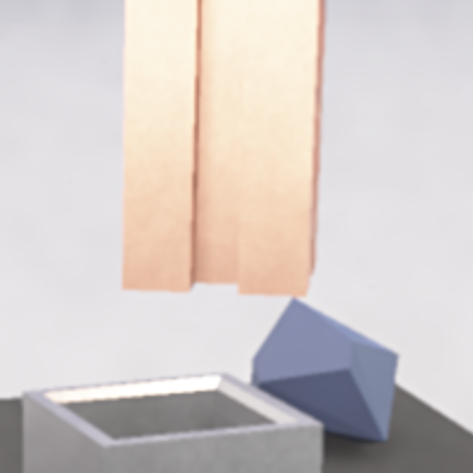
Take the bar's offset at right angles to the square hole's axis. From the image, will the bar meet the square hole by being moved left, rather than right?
Yes
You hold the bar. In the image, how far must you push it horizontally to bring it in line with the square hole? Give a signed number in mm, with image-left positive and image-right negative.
+5.8 mm
